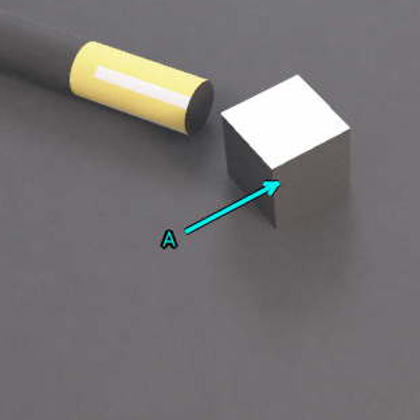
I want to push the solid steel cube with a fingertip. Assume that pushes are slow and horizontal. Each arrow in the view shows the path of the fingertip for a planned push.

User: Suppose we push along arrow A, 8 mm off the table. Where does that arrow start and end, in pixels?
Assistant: From (186, 231) to (277, 183)

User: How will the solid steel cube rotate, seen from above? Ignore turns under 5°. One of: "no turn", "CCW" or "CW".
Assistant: CCW
